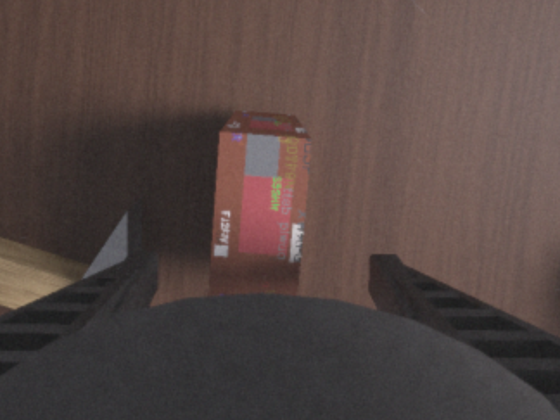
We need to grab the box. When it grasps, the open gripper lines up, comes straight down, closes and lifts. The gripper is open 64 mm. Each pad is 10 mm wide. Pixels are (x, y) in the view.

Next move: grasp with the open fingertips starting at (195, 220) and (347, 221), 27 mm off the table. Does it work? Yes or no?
Yes
